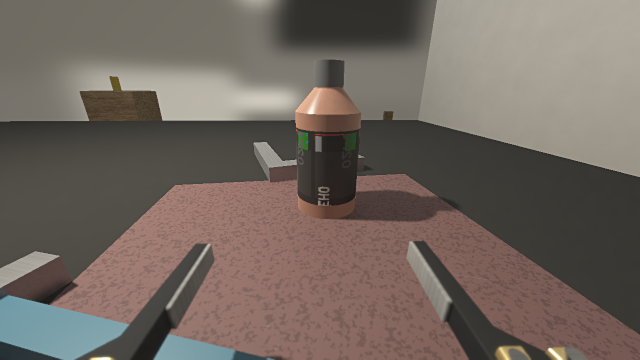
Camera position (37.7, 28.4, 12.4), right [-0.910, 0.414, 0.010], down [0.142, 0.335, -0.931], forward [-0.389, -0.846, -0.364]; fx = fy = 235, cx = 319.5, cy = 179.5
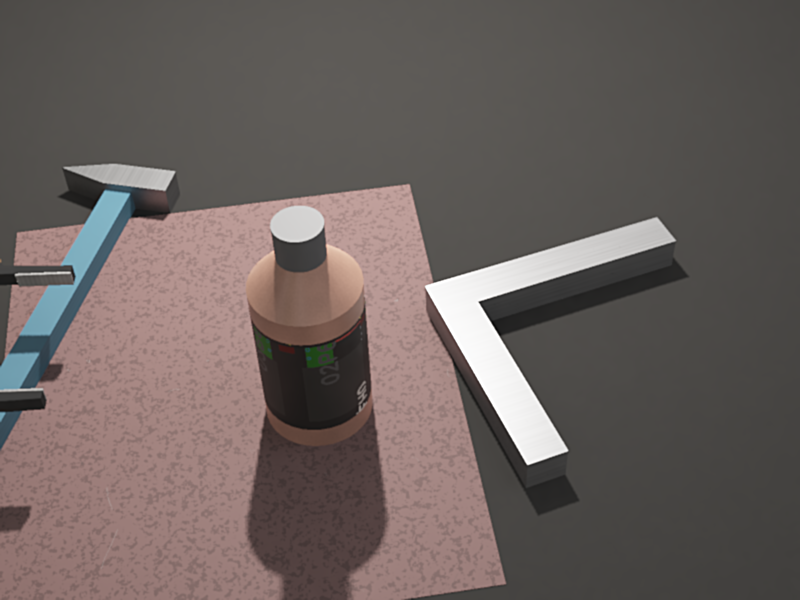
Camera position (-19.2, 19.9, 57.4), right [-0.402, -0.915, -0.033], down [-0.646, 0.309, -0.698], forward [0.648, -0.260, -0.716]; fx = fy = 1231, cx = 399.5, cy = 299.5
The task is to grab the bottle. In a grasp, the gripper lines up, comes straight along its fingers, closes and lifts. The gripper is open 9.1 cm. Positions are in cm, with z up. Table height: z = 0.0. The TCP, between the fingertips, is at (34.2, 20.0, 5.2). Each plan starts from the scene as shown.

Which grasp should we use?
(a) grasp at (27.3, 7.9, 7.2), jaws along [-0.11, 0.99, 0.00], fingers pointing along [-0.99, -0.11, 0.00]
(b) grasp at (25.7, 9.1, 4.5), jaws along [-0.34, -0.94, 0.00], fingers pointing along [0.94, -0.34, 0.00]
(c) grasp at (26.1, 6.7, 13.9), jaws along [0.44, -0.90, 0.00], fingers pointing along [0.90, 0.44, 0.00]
(a)

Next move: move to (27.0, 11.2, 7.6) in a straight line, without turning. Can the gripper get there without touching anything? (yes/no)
yes
